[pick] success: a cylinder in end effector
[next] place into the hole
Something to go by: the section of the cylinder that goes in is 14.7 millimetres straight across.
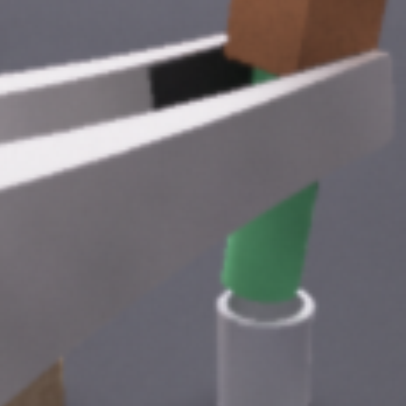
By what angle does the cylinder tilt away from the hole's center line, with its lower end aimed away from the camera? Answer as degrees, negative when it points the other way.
1.6
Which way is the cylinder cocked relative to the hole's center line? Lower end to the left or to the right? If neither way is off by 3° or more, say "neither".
left
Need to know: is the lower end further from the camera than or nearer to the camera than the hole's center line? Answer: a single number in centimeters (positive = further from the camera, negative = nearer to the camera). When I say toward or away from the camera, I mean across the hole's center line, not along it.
0.02
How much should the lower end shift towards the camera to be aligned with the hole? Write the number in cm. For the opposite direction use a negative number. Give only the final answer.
0.02
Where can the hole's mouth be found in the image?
(265, 302)
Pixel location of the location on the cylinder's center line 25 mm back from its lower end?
(281, 162)
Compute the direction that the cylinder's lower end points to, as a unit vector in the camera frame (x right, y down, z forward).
[-0.18, 0.87, 0.45]
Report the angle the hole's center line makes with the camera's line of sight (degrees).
62.7
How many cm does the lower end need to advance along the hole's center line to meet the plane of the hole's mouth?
0.40 cm
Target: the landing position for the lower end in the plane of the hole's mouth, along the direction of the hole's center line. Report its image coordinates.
(260, 302)
